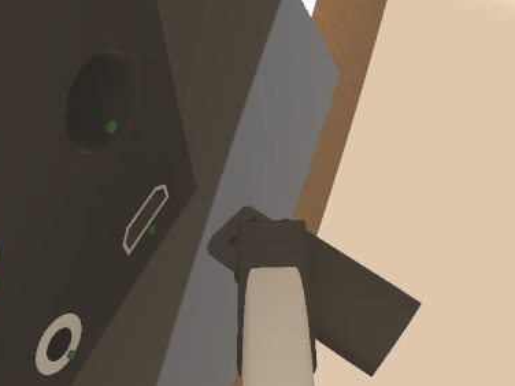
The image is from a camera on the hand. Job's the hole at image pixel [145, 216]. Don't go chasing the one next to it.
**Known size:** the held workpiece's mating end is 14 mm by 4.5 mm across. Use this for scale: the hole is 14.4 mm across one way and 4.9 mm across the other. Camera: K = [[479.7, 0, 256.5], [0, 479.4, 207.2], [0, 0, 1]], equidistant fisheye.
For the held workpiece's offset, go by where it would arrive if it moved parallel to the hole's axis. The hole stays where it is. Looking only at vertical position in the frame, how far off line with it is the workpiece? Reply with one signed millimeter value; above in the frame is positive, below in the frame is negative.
+4.3 mm
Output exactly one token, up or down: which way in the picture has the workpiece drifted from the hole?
up
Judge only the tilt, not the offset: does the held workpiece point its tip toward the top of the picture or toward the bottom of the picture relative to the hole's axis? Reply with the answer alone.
Up
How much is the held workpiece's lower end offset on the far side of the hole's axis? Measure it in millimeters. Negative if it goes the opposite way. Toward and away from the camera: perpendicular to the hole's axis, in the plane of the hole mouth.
+13.2
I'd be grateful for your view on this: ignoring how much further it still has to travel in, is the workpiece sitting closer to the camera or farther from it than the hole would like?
farther
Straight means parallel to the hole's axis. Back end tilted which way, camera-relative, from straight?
Toward the camera.
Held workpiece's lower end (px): (228, 226)
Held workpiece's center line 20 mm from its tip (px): (303, 277)
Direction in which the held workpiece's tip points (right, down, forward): [-0.77, -0.49, 0.41]
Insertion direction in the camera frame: [-0.90, -0.33, 0.28]
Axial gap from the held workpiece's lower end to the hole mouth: 12.7 mm
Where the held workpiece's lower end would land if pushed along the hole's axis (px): (178, 207)
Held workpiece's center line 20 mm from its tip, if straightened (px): (315, 259)
